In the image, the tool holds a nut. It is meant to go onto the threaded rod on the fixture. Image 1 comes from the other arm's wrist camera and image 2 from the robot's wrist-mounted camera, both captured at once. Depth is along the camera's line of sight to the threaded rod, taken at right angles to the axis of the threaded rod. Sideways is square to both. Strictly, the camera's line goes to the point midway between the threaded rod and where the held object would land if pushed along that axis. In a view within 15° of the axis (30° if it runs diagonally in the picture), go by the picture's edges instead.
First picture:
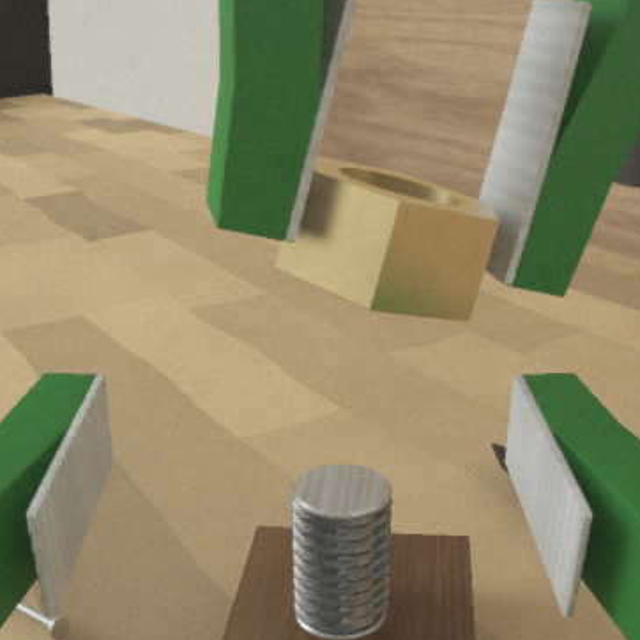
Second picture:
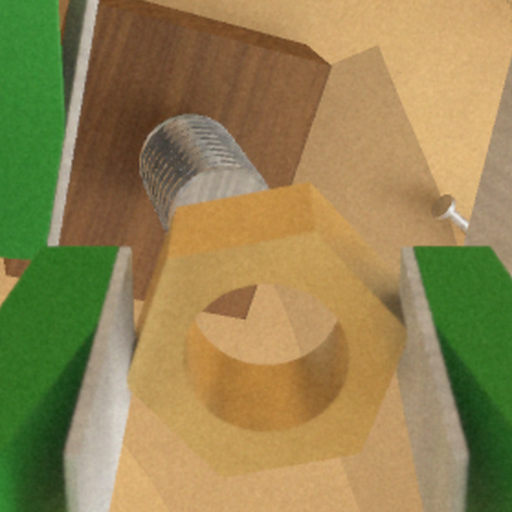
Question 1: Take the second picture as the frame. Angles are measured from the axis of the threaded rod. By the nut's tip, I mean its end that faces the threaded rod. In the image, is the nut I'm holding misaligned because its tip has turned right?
Yes

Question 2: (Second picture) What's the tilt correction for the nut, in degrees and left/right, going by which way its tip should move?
14° left

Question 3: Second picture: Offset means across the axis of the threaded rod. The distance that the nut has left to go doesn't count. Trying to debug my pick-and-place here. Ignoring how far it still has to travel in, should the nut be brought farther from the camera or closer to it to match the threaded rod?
Farther

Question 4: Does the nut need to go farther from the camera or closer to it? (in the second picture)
Farther from the camera, by 5.8 mm.
